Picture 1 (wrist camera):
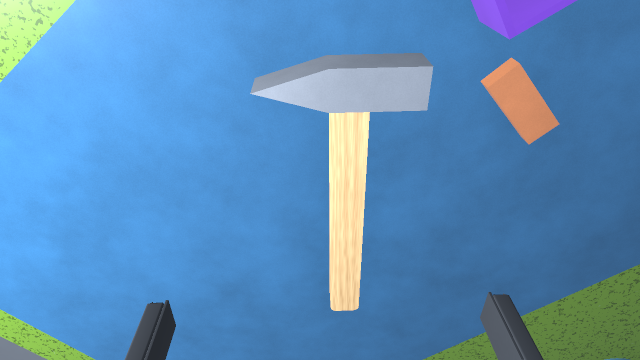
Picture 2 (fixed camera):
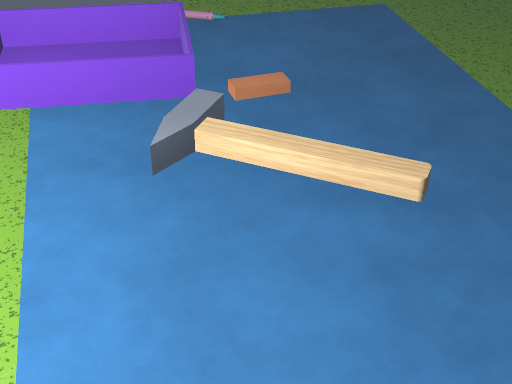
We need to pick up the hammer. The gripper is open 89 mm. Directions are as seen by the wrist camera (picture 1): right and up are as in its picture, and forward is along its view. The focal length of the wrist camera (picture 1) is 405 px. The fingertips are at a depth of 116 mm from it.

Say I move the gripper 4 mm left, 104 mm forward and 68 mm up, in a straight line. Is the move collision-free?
Yes.
